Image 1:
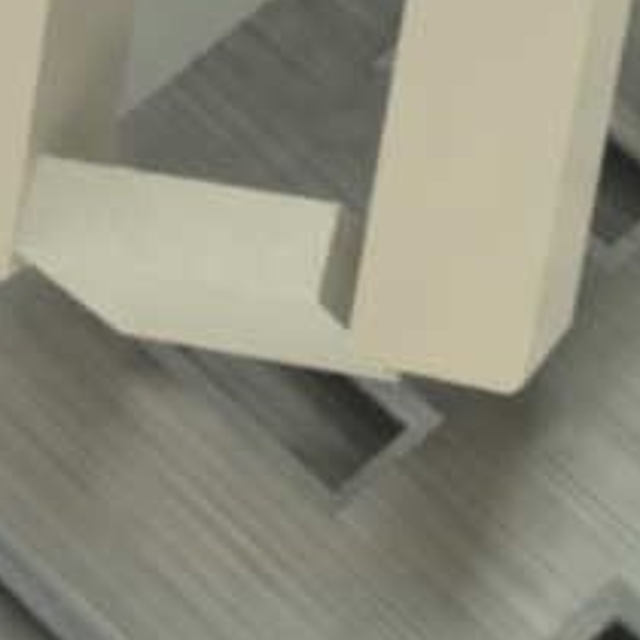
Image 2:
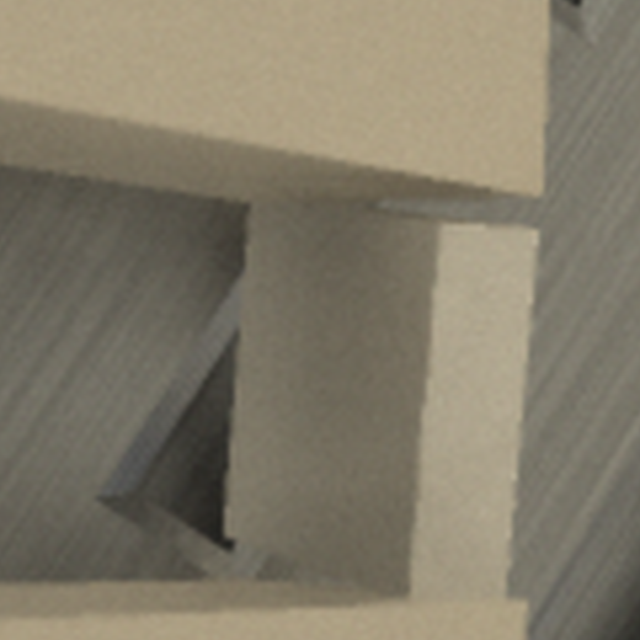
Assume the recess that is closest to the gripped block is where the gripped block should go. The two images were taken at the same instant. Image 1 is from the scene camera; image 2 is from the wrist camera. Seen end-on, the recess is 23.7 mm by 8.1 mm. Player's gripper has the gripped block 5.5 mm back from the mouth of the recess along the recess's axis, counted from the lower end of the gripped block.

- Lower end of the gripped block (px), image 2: (282, 368)
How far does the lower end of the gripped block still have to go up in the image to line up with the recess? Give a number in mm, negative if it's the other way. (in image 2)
-0.5
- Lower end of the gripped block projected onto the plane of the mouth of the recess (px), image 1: (275, 347)
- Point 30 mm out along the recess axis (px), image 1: (229, 155)
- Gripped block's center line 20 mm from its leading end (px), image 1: (192, 242)
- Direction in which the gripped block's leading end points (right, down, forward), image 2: [-0.48, -0.12, 0.87]
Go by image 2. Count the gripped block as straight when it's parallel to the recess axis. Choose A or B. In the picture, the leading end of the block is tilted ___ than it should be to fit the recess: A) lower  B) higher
B
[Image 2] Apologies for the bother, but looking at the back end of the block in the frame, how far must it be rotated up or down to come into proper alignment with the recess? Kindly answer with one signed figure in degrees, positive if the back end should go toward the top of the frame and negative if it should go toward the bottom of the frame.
+8°
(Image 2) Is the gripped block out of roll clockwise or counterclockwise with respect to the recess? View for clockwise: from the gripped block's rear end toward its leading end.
Counterclockwise
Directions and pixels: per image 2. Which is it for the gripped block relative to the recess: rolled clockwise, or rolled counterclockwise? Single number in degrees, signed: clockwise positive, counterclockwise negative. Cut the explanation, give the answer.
-31
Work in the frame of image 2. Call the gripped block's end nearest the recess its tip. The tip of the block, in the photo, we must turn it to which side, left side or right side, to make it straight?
right
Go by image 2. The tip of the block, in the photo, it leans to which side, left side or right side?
left
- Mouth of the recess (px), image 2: (278, 377)
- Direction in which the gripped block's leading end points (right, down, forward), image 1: [0.19, 0.27, 0.94]
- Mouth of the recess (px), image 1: (265, 357)
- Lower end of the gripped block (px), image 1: (269, 314)
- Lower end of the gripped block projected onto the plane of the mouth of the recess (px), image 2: (264, 370)
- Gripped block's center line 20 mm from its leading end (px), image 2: (436, 406)
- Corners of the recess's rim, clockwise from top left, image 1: (126, 296), (202, 233), (408, 419), (331, 487)
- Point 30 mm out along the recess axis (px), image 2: (390, 369)
